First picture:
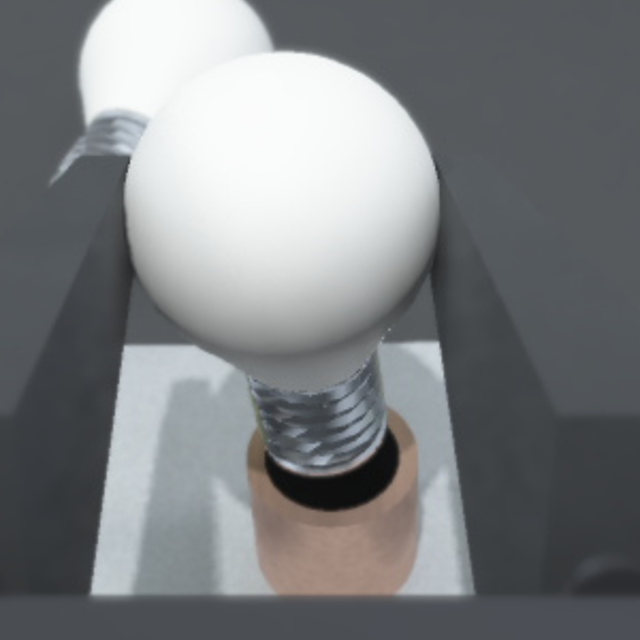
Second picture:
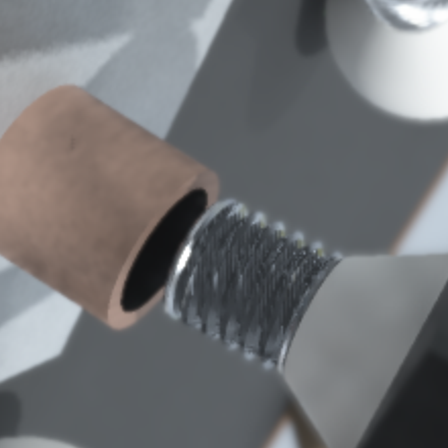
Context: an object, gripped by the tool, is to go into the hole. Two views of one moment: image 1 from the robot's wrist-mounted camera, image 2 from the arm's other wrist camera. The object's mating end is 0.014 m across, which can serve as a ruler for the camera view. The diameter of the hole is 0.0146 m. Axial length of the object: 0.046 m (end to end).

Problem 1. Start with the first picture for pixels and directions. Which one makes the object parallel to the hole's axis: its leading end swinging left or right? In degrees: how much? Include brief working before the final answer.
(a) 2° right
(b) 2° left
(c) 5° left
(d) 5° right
Leading end at (324, 427)
30 mm back along its center line: (283, 222)
If it were straight, that would be at (312, 220)
The difference has a component of 29.1 px left
At about 10.71 px/mm, that's 29.1 / 10.71 = 2.7 mm
Its rear end leans asin(2.7 / 30) = 5° that way, so its leading end points right
Answer: c

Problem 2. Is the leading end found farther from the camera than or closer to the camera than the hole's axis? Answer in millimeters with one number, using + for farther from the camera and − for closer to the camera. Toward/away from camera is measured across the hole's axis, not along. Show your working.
The first picture: leading end at (324, 427), hole at (332, 455)
The second picture: leading end at (197, 255), hole at (165, 250)
Let g be the gap along the axis, d the offset away from the first picture's camera, and s the offset to the right in the first picture
s ≈ -0.7 mm
In the first picture it looks 3.1 mm out along the axis: 0.62 g + 0.78 d = 3.1
In the second picture it looks 3.0 mm out along the axis: 0.96 g + 0.26 d + 0.12 s = 3.0
Solving: g = 2.7 mm, d = 1.8 mm
Answer: 1.8
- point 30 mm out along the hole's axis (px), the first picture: (321, 254)
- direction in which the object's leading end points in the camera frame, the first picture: [0.15, 0.74, 0.66]
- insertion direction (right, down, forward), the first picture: [0.06, 0.74, 0.67]
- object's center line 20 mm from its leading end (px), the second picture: (371, 346)
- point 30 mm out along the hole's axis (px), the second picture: (418, 411)
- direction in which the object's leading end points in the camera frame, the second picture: [-0.88, -0.46, 0.10]
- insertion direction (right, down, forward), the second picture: [-0.84, -0.53, 0.07]
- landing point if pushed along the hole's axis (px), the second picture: (175, 241)
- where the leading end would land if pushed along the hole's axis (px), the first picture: (325, 443)

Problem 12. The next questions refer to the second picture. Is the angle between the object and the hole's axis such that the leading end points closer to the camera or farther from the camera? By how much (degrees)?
farther, 2°

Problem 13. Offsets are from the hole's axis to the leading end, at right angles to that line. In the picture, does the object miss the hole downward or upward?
It misses upward in the picture.

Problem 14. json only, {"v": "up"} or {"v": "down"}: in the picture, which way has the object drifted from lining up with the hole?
{"v": "up"}
